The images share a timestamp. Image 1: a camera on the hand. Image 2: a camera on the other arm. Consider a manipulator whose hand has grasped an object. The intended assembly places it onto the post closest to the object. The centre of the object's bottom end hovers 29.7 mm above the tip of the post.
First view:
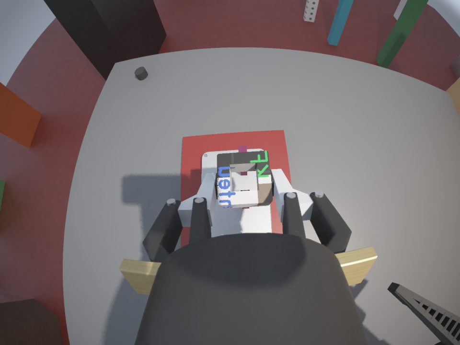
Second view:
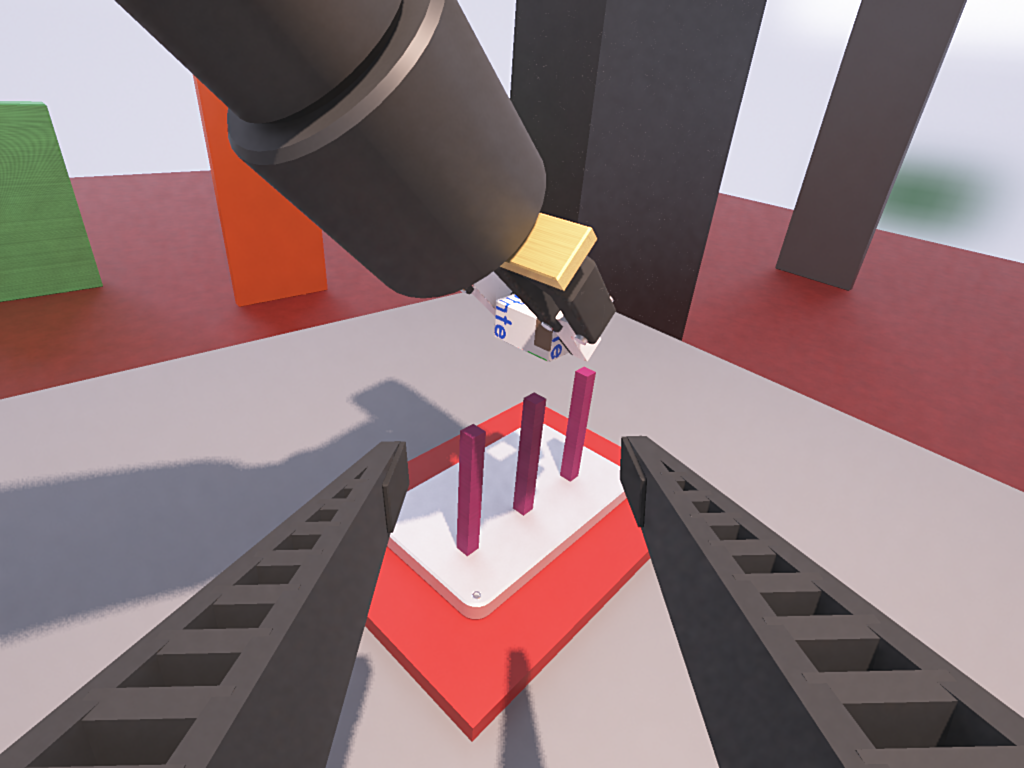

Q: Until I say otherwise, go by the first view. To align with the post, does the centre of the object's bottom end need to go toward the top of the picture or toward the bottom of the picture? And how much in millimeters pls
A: Down, 2 mm
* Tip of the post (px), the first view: [245, 194]
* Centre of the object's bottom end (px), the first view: [244, 183]
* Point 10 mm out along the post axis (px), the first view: [245, 192]
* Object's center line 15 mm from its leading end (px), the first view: [244, 177]
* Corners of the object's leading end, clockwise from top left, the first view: [220, 162], [266, 159], [270, 205], [221, 208]
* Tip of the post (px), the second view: [535, 398]
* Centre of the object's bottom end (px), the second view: [544, 338]
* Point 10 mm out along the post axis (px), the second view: [537, 379]
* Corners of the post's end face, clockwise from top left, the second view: [523, 397], [534, 392], [546, 398], [535, 404]
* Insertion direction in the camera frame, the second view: [-0.07, 0.86, 0.50]
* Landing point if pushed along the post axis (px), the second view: [537, 396]
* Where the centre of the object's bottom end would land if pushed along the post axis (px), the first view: [244, 192]
